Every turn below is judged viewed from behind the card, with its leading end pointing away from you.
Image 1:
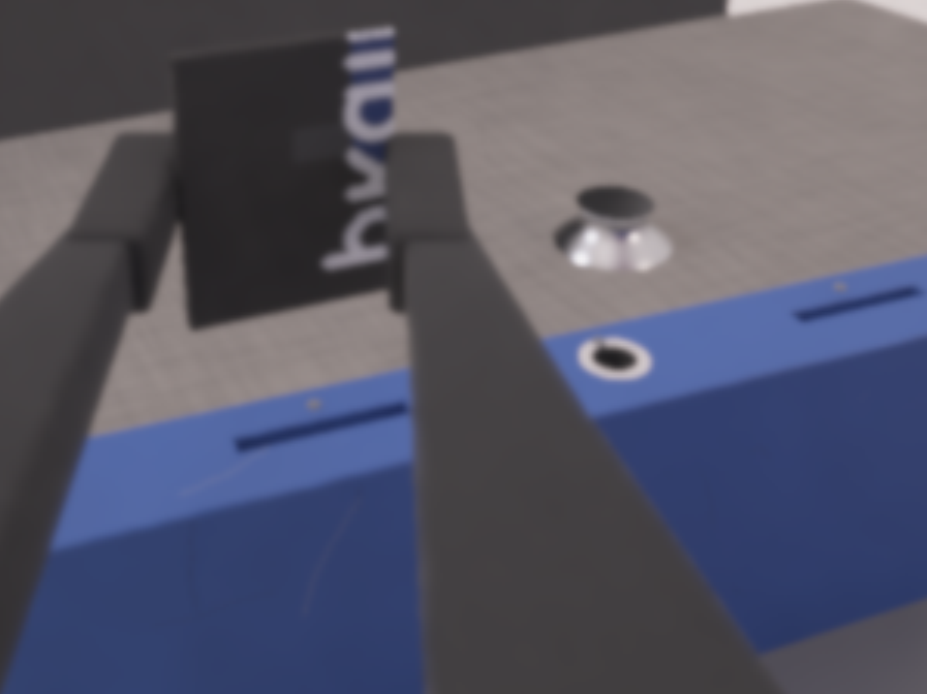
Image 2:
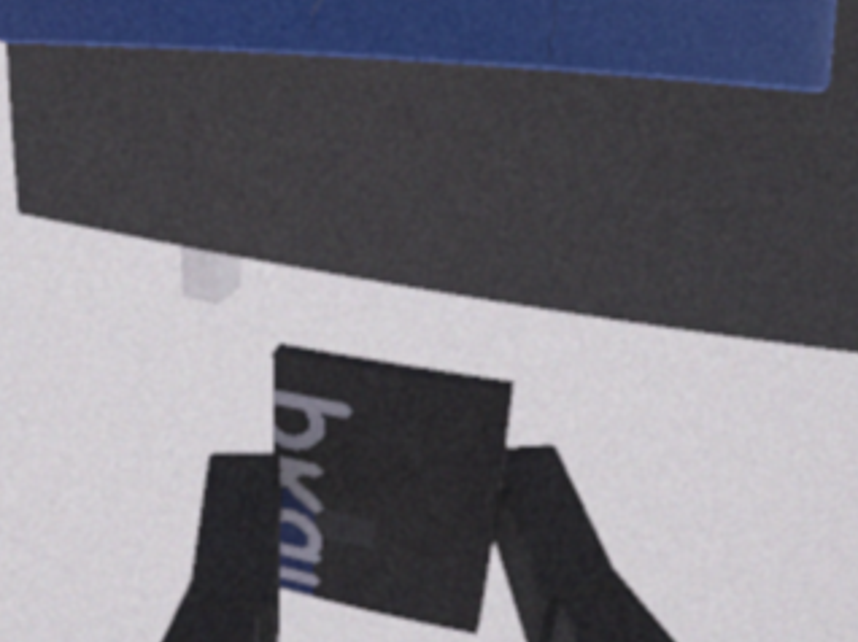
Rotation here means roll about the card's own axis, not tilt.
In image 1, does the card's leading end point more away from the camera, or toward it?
Away
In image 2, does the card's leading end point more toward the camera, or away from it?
Toward
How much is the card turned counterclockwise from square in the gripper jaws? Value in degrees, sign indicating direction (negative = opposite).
22
